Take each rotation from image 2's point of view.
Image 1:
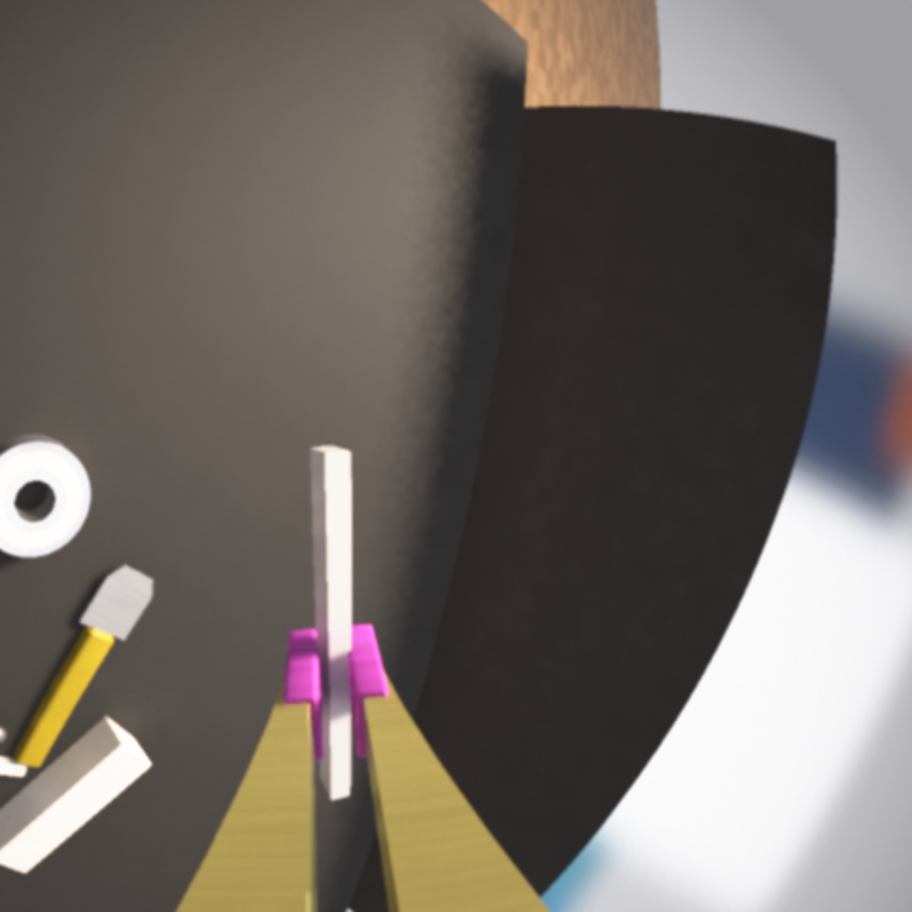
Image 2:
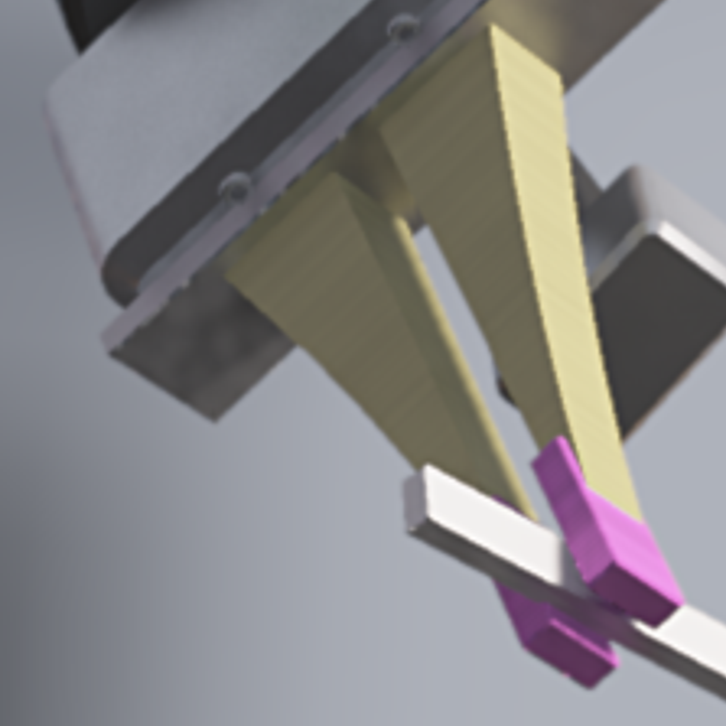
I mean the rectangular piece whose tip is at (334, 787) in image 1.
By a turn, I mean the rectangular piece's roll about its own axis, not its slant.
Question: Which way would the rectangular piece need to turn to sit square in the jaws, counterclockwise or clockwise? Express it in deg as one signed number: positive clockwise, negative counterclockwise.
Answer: -18
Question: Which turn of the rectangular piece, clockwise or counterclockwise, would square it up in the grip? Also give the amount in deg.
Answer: counterclockwise, 18 degrees
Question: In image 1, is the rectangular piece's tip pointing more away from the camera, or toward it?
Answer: away
